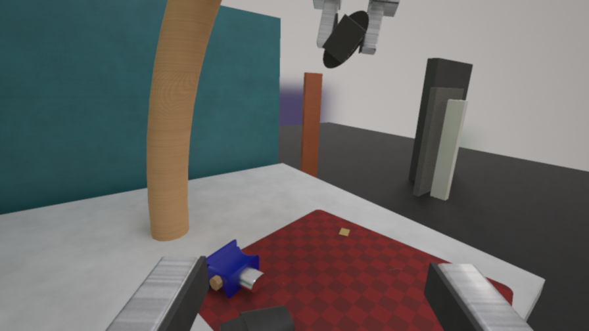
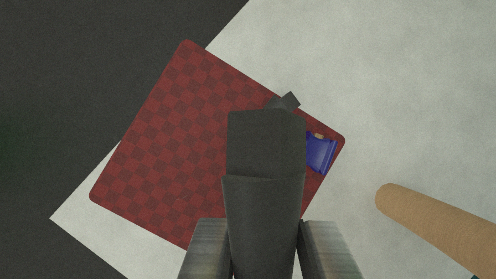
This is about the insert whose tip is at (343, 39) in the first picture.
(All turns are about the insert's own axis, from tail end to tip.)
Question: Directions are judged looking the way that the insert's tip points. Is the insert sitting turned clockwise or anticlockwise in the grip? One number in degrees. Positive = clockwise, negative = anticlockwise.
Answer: -29.1

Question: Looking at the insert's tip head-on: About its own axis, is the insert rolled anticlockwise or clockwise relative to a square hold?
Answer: Clockwise

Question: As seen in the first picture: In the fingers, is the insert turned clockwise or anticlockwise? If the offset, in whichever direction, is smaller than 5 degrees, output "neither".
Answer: Clockwise
